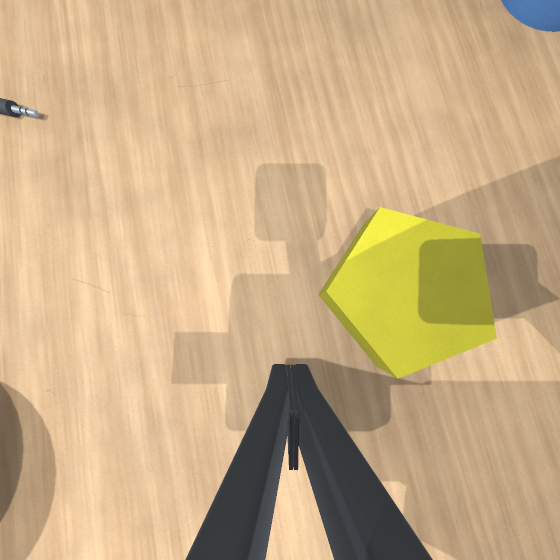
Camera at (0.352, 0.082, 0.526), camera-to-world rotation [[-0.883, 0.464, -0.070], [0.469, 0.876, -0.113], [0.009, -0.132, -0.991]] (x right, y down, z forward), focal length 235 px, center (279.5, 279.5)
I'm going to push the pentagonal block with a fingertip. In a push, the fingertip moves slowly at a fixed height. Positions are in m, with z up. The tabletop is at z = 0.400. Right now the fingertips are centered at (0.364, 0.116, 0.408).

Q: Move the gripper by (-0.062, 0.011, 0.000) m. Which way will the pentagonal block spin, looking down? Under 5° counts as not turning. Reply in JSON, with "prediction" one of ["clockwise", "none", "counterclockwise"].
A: {"prediction": "counterclockwise"}

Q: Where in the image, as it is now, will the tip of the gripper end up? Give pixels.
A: (412, 344)

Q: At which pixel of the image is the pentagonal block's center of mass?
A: (403, 289)
